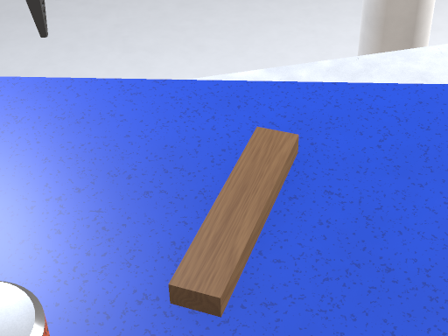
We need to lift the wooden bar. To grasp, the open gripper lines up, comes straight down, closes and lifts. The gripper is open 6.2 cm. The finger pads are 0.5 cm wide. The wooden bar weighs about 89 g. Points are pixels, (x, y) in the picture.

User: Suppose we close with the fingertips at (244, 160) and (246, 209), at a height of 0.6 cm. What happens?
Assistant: A finger hits the wooden bar on the way in.
